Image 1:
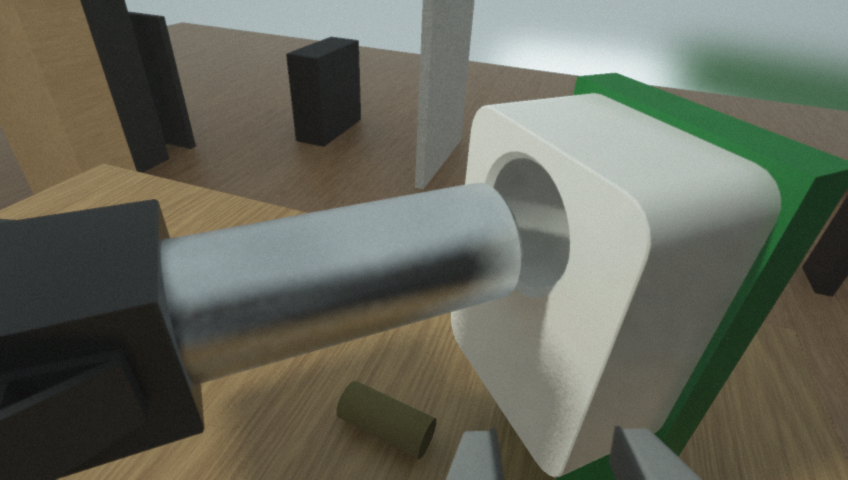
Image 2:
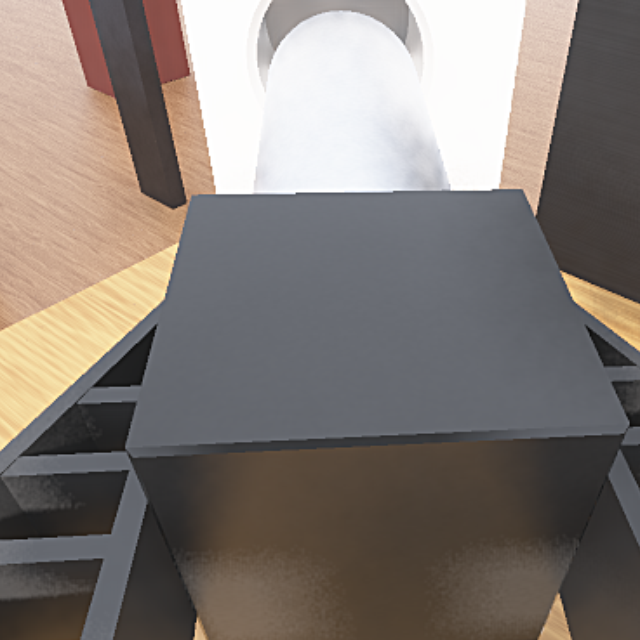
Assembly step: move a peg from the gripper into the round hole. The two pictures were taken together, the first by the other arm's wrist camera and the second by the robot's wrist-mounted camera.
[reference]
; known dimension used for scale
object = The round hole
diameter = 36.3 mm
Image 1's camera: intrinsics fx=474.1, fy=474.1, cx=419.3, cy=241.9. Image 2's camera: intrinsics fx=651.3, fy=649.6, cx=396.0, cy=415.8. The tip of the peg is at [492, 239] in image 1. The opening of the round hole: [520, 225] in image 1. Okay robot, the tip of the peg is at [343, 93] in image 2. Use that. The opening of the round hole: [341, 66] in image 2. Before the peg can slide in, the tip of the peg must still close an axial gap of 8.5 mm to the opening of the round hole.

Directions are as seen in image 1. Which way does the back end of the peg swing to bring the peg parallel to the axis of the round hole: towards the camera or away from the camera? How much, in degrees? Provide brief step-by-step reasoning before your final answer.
Tip at [492, 239]
50 mm back along its center line: [307, 282]
If it were straight, that would be at [307, 281]
The difference has a component of 0.1 px away from the camera
At about 0.52 px/mm, that's 0.1 / 0.52 = 0.2 mm
Its back end leans asin(0.2 / 50) = 0° that way
Answer: 0°
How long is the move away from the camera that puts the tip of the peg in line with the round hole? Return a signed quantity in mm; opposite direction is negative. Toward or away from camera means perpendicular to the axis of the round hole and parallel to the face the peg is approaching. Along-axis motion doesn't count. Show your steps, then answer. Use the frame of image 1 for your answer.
Image 1: tip at [492, 239], round hole at [520, 225]
Image 2: tip at [343, 93], round hole at [341, 66]
Let g be the gap along the axis, d the offset away from image 1's camera, and s the offset downward in image 1
s ≈ 1.9 mm
In image 1 it looks 7.9 mm out along the axis: 0.84 g + 0.54 d = 7.9
In image 2 it looks -0.1 mm across the axis (right is positive): -0.81 d + 0.58 s = -0.1
Solving: g = 8.5 mm, d = 1.5 mm
Answer: -1.5
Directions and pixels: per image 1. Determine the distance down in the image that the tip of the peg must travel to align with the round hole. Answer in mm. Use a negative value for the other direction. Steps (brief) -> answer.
Tip at [492, 239], round hole at [520, 225]
Gap along the axis ≈ 8.5 mm
Pushed straight in, it lands at [518, 233]
Its miss has a component of 7.0 px down in the image
Scale that way ≈ 3.65 px/mm
Offset = 7.0 / 3.65 = 1.9 mm
Answer: -1.9
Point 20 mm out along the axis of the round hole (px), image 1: [455, 240]
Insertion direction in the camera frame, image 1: [0.91, -0.20, 0.35]
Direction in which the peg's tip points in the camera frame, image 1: [0.91, -0.20, 0.35]
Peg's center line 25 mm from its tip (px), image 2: [347, 145]
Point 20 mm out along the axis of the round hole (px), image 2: [344, 102]
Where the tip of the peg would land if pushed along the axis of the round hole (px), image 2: [342, 78]
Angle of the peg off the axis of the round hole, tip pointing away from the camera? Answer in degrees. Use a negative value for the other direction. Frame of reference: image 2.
0
